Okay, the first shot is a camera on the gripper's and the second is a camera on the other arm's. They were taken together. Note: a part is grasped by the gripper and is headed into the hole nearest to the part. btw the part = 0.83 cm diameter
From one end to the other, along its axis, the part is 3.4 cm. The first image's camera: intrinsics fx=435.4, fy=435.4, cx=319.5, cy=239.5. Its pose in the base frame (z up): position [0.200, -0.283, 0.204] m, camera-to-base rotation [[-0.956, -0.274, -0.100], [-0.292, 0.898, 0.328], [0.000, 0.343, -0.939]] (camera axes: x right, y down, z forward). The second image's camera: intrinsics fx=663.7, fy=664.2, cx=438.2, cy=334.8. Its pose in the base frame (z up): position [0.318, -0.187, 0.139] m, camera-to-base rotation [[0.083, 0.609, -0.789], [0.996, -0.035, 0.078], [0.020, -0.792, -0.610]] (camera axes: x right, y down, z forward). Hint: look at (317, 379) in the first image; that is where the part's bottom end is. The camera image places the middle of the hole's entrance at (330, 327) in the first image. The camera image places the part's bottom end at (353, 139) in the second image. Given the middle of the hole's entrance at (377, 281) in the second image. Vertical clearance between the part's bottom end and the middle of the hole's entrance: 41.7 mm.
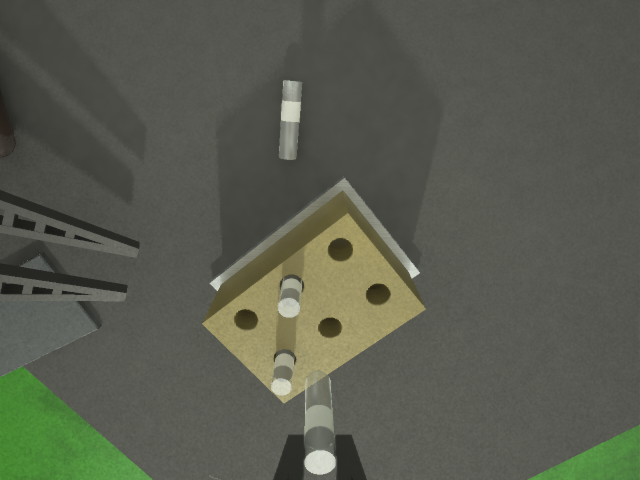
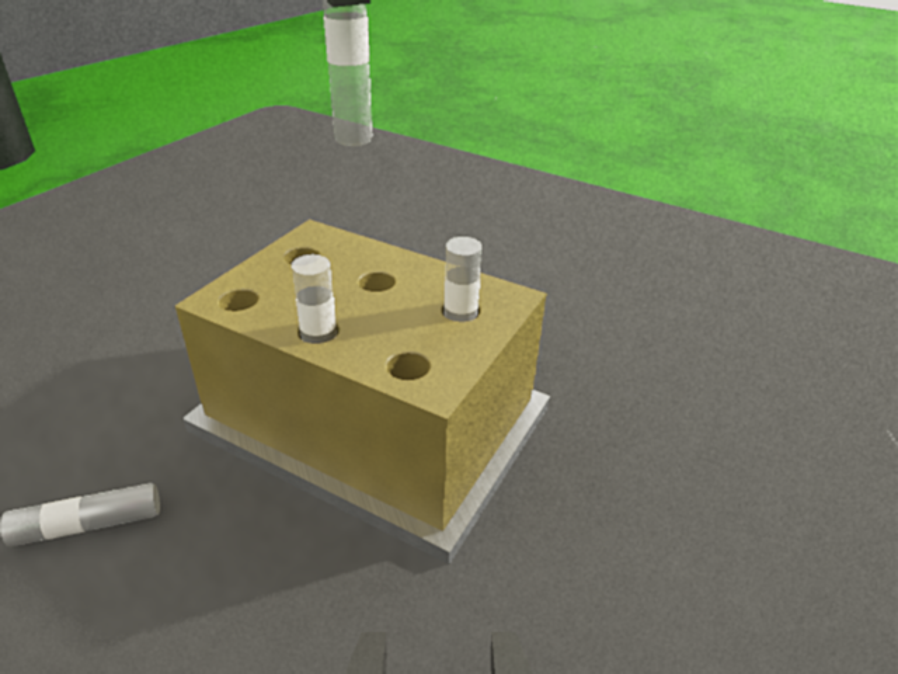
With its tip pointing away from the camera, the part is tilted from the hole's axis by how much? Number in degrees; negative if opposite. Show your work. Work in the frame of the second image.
If it were straight, the part would be seen about 69° from end-on
It's seen about 70° from end-on
Its back end leans 70 - 69 = 1° farther from the camera, so its tip points closer to the camera
Answer: -1

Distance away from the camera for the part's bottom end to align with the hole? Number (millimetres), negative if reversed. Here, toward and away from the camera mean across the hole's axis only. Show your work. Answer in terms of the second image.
The second image: tip at (353, 139), hole at (377, 281)
The first image: tip at (317, 379), hole at (330, 327)
Let g be the gap along the axis, d the offset away from the second image's camera, and s the offset to the right in the second image
s ≈ -3.9 mm
In the second image it looks 31.6 mm out along the axis: 0.84 g + 0.54 d + 0.01 s = 31.6
In the first image it looks -4.8 mm across the axis (right is positive): 0.95 d - 0.31 s = -4.8
Solving: g = 41.7 mm, d = -6.3 mm
Answer: 6.3

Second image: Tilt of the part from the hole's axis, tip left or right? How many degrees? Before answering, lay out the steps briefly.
Tip at (353, 139)
20 mm back along its center line: (347, 44)
If it were straight, that would be at (348, 44)
The difference has a component of 0.7 px left
At about 4.92 px/mm, that's 0.7 / 4.92 = 0.1 mm
Its back end leans asin(0.1 / 20) = 0° that way
Answer: 0 deg
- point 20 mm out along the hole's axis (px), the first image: (331, 355)
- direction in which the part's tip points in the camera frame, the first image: [-0.02, -0.34, 0.94]
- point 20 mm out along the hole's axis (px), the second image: (374, 214)
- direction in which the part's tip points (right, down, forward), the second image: [-0.01, 0.80, 0.59]
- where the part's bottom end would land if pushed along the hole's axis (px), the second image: (363, 295)
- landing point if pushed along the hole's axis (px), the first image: (318, 316)

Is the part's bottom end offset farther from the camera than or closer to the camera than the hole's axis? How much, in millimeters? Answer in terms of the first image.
closer, 5.5 mm

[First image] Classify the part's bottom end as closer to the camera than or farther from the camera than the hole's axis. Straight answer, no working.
closer

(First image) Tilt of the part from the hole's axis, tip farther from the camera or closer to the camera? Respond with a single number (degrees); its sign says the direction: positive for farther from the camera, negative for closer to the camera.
0
